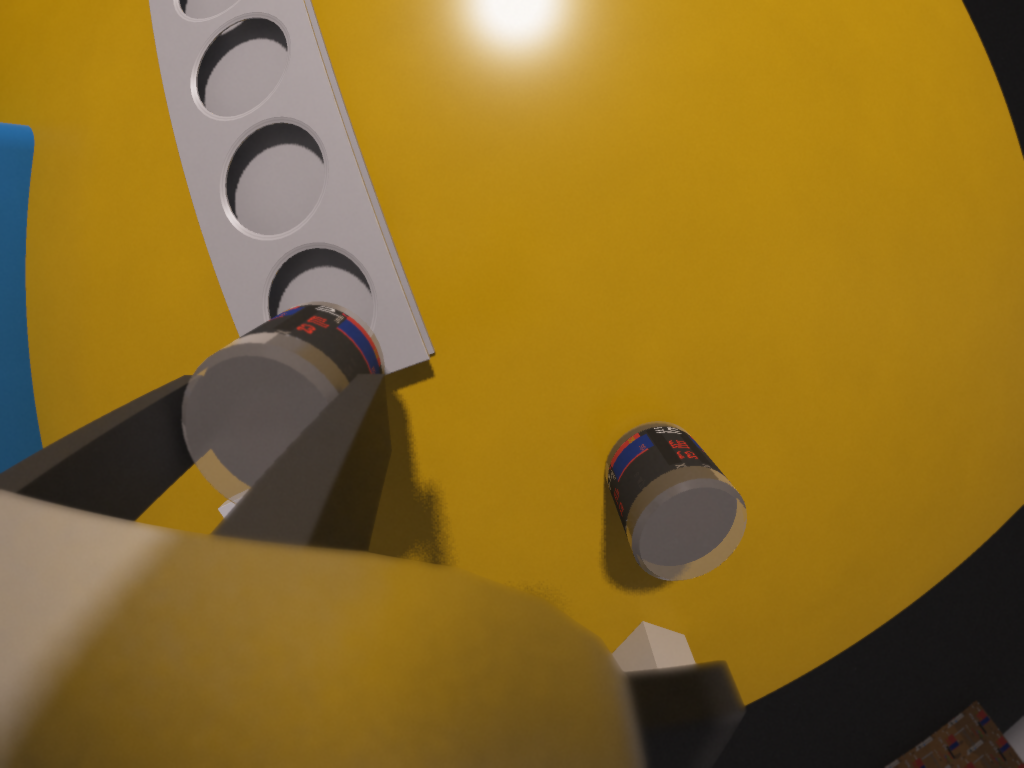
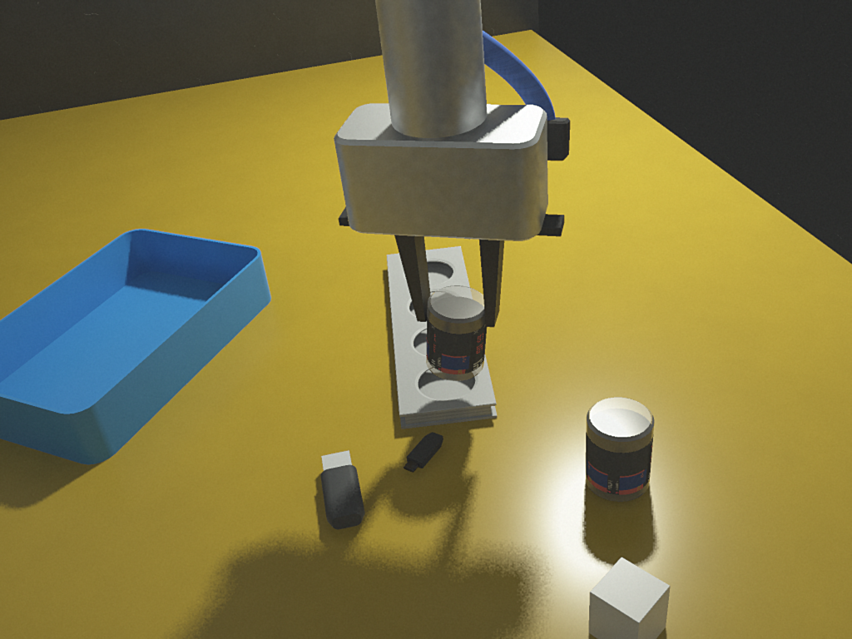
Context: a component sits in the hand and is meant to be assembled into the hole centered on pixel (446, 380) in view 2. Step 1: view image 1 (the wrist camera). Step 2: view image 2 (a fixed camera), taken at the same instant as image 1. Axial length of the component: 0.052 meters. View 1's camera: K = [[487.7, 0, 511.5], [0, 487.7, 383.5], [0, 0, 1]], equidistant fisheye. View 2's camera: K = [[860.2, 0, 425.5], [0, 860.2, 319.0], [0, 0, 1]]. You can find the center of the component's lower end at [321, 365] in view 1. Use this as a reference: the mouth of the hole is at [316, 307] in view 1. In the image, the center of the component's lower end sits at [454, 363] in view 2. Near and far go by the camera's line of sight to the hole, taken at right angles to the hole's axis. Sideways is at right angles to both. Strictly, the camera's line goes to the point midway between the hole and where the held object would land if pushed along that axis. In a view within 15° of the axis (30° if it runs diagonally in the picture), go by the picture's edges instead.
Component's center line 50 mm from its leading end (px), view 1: [263, 436]
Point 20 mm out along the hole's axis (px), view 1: [292, 316]
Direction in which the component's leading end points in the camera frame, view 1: [-0.12, -0.32, 0.94]
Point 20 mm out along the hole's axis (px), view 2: [444, 357]
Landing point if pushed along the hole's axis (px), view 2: [457, 394]
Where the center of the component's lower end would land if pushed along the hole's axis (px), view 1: [350, 346]
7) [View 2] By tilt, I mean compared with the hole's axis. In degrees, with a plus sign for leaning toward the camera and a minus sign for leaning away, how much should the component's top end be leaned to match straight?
-4°
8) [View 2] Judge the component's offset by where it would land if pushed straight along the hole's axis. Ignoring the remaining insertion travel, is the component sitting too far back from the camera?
No.
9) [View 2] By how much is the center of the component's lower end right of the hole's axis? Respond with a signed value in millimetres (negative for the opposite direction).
+6.9
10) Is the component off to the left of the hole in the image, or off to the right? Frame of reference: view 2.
It's off to the right.
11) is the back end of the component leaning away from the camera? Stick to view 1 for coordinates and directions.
no
